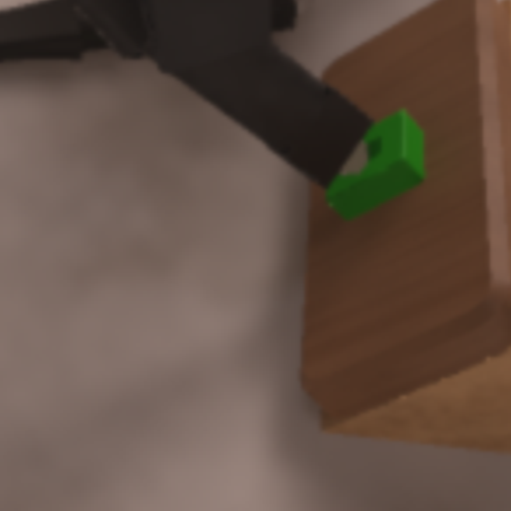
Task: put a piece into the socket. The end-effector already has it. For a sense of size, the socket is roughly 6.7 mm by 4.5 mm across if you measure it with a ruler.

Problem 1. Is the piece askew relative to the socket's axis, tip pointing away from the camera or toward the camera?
Away
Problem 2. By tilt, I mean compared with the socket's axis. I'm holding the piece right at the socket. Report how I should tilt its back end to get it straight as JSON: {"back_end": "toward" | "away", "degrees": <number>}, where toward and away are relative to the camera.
{"back_end": "away", "degrees": 12}
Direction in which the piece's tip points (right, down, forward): [0.68, 0.34, 0.65]
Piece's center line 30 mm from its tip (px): (240, 72)
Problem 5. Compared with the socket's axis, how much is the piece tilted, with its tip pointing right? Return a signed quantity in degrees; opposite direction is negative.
+7
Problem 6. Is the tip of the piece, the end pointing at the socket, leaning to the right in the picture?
Yes
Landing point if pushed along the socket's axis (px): (364, 168)
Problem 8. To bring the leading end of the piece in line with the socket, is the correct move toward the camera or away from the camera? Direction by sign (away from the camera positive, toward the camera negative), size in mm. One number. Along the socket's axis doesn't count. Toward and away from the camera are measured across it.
+3.4
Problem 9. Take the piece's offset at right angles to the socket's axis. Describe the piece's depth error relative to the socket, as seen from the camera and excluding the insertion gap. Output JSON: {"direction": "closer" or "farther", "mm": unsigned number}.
{"direction": "closer", "mm": 3.4}
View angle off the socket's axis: 58 degrees
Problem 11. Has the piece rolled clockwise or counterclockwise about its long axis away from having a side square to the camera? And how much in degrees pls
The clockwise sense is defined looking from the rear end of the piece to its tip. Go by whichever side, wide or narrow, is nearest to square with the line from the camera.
Unclear from this view: probably between 33 degrees clockwise and 9 degrees counterclockwise. I'd look again from closer, or from another side.
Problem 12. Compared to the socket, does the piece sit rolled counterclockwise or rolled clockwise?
Counterclockwise
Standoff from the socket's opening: 0.9 mm
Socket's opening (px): (363, 153)
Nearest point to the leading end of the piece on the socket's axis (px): (360, 150)
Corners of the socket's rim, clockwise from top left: (346, 154), (381, 135), (381, 153), (346, 172)
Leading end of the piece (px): (360, 165)
